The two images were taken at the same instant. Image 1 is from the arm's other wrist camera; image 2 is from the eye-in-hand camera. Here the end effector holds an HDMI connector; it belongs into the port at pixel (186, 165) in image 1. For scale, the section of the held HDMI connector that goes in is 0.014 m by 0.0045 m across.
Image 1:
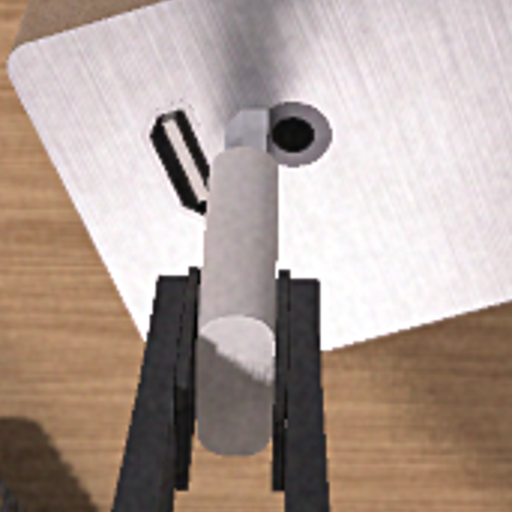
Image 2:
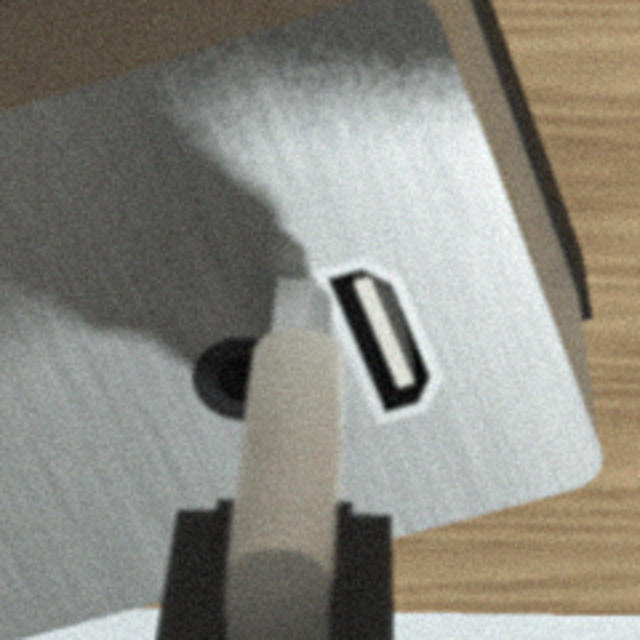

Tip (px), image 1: (246, 160)
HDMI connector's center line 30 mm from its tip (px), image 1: (236, 353)
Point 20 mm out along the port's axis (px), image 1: (170, 286)
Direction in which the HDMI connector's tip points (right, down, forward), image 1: [-0.02, -0.44, 0.90]
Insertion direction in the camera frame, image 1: [0.00, -0.44, 0.90]
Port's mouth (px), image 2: (384, 338)
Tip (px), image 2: (304, 347)
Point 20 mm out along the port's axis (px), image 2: (383, 495)
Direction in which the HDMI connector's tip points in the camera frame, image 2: [0.01, -0.44, 0.90]
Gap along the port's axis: 0.2 mm
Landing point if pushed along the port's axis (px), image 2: (304, 346)
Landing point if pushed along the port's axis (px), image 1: (246, 159)

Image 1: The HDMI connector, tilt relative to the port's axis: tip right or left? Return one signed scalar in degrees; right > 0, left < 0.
-0.8

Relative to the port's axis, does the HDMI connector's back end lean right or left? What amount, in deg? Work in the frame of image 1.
Right, 0.8°

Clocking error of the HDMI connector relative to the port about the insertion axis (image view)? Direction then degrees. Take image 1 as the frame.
CW 21.1 deg

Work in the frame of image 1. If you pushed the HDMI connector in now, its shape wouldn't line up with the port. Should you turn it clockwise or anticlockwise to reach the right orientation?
Turn it anticlockwise.

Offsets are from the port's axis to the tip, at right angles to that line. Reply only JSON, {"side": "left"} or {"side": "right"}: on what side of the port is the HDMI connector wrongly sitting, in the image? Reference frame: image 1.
{"side": "right"}

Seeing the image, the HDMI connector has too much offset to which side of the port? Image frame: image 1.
The right

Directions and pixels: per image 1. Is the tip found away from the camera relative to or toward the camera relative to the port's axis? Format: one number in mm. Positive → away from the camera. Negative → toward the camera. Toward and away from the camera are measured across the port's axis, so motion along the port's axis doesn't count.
-1.5

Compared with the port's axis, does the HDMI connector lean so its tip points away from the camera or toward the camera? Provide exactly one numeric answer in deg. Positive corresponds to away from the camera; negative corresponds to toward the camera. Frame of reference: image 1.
0.0
